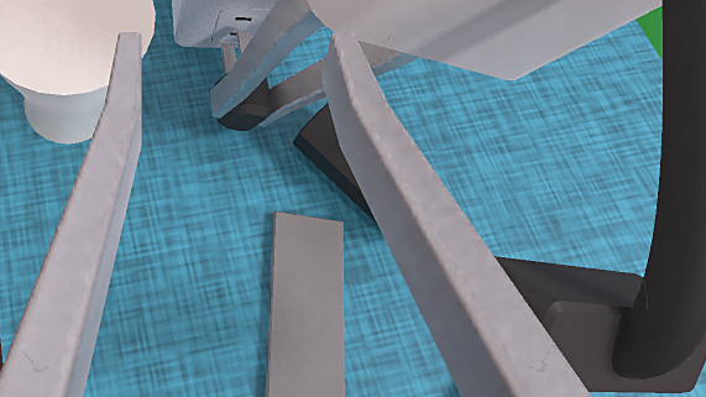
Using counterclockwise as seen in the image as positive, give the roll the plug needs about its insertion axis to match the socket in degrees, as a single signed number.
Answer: 23
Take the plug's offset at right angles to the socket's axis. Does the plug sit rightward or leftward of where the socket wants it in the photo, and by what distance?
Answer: Leftward, 3.1 mm
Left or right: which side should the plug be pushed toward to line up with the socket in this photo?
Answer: right
